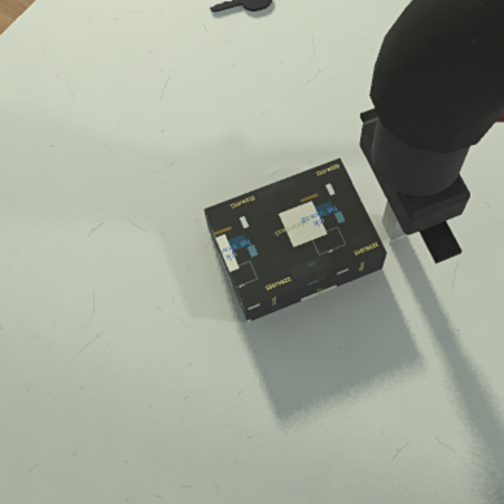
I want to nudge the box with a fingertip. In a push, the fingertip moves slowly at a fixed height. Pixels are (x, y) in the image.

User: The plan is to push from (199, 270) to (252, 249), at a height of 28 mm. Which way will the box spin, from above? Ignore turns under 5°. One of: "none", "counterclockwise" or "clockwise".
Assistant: none
